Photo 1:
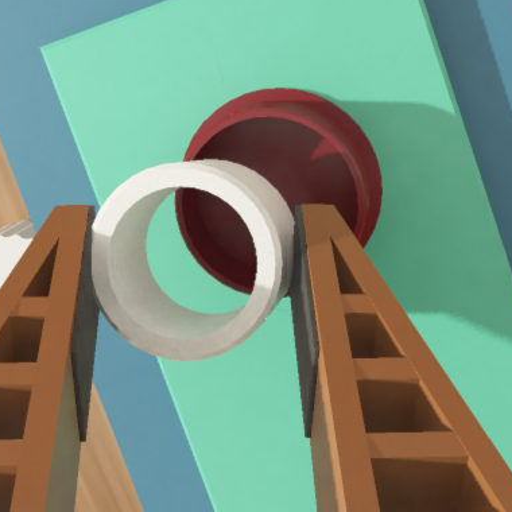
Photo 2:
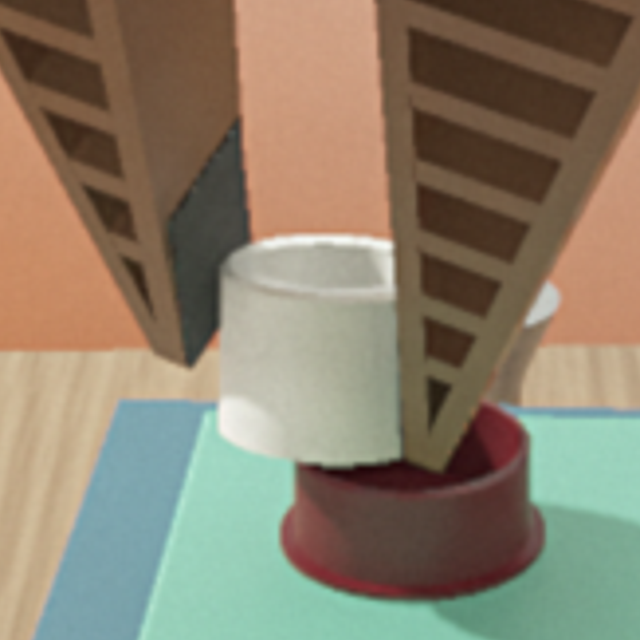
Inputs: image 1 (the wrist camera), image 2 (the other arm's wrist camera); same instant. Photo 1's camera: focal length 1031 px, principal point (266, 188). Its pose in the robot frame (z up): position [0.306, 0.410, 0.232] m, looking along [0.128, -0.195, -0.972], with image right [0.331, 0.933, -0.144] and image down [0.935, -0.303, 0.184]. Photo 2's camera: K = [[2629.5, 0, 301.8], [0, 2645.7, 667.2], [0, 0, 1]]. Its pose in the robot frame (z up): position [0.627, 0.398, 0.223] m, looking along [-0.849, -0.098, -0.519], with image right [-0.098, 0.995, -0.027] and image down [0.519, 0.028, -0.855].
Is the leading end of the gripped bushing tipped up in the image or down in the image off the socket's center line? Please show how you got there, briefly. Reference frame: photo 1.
Leading end at (211, 247)
20 mm back along its center line: (182, 262)
If it were straight, that would be at (182, 282)
The difference has a component of 19.3 px up in the image
At about 7.06 px/mm, that's 19.3 / 7.06 = 2.7 mm
Its back end leans asin(2.7 / 20) = 8° that way, so its leading end points down in the image
Final answer: down
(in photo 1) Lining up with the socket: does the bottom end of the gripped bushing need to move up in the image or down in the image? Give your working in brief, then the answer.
Leading end at (211, 247), socket at (268, 205)
Gap along the axis ≈ 3.2 mm
Pushed straight in, it lands at (215, 242)
Its miss has a component of 38.7 px down in the image
Scale that way ≈ 6.18 px/mm
Offset = 38.7 / 6.18 = 6.3 mm
Final answer: up
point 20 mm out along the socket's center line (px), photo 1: (248, 234)
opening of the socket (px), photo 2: (411, 439)
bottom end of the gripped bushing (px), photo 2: (328, 426)
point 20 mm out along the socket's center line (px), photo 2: (410, 291)
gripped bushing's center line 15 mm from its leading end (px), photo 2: (332, 309)
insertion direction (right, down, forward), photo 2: [0.03, 0.85, 0.52]
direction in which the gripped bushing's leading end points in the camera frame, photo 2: [-0.03, 0.91, 0.41]
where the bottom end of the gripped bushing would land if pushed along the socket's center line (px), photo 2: (328, 449)
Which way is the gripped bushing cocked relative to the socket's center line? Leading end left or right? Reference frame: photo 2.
left
